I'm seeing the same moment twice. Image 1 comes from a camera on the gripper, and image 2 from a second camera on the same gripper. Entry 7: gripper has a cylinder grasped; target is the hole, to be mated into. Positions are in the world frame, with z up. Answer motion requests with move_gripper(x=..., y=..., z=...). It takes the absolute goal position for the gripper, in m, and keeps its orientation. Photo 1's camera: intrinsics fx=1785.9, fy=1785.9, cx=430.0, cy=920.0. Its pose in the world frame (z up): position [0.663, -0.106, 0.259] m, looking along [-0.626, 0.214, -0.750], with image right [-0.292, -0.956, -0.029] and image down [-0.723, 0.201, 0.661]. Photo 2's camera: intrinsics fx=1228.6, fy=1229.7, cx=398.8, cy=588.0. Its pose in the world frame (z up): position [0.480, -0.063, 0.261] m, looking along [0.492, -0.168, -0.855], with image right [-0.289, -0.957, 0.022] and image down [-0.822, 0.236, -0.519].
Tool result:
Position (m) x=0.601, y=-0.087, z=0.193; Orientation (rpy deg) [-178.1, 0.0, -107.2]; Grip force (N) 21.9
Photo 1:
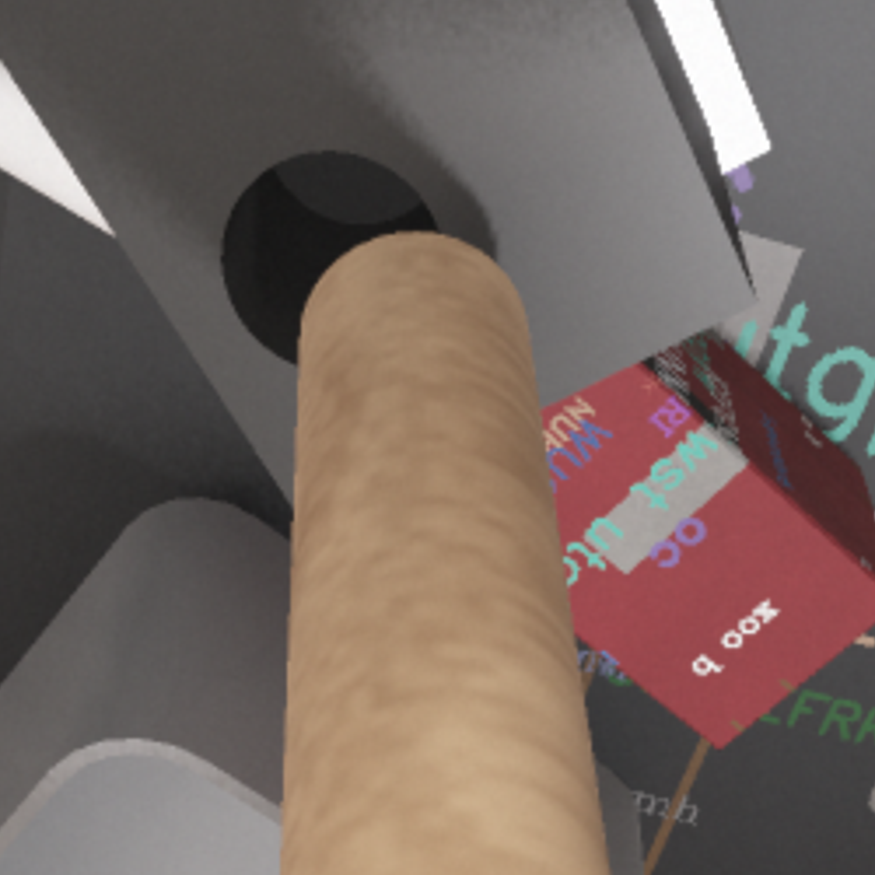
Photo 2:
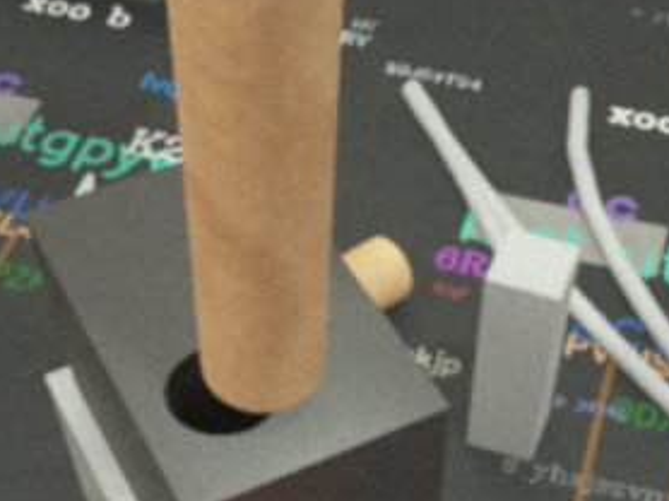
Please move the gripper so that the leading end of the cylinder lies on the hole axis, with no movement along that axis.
move_gripper(x=0.605, y=-0.081, z=0.193)
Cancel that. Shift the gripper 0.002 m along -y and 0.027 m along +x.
move_gripper(x=0.628, y=-0.089, z=0.193)
